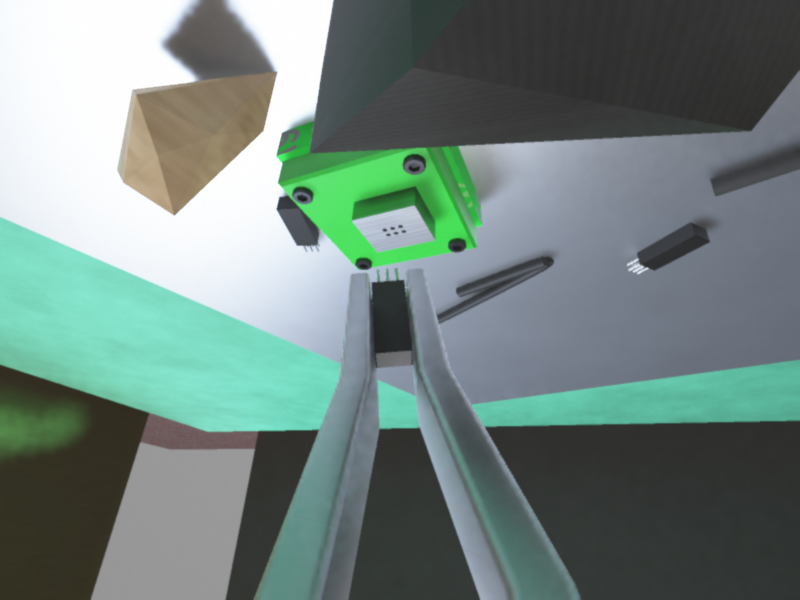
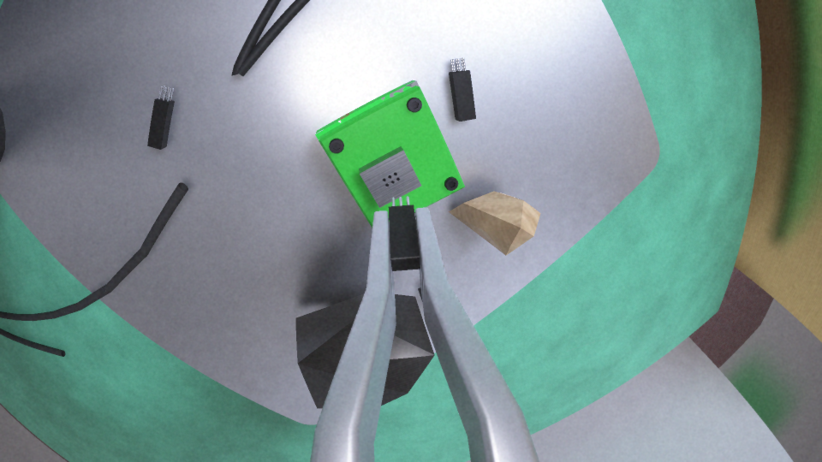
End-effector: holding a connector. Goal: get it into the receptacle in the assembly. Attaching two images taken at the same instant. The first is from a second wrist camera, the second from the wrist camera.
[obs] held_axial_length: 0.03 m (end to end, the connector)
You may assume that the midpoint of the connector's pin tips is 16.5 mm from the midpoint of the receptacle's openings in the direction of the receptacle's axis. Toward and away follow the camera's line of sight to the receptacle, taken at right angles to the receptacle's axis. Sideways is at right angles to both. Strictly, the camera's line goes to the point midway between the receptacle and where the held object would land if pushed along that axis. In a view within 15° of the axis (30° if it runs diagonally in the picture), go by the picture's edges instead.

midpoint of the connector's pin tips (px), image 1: x=387, y=273
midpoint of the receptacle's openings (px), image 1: x=394, y=230
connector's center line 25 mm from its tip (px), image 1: x=392, y=343
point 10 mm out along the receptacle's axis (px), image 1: x=392, y=258
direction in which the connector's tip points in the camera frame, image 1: [-0.07, -0.71, 0.70]
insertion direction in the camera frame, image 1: [0.05, -0.88, 0.47]
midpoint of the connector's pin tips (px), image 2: x=400, y=200
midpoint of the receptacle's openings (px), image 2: x=391, y=179
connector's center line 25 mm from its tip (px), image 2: x=404, y=252
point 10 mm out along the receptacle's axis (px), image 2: x=394, y=188
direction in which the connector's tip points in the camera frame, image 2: [-0.07, -0.71, 0.70]
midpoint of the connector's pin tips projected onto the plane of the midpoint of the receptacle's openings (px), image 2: x=394, y=185
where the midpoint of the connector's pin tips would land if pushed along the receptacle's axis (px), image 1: x=390, y=225

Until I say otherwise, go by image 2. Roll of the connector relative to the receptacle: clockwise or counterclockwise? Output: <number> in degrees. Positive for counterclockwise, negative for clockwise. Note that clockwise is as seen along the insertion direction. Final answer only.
-21.2

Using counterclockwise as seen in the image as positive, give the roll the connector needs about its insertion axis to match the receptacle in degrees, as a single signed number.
21.2

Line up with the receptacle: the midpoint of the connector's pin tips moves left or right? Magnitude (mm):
left, 0.2 mm

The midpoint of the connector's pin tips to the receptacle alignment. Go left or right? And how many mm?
left, 0.2 mm

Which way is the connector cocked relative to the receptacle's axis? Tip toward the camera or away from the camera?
toward

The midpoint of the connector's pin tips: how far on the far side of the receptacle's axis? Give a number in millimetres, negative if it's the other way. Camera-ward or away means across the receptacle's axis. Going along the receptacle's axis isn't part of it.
+2.7

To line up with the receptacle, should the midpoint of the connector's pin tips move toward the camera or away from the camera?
toward

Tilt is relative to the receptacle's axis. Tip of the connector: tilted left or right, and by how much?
Right by 11.7°

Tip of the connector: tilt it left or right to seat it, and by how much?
Left by 11.7°

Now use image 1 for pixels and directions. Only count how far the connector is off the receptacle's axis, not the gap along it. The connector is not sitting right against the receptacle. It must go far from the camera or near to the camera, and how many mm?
Far from the camera, by 2.4 mm.

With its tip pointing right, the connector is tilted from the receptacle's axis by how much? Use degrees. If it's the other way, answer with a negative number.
-5.9

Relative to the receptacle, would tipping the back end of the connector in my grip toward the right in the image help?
No
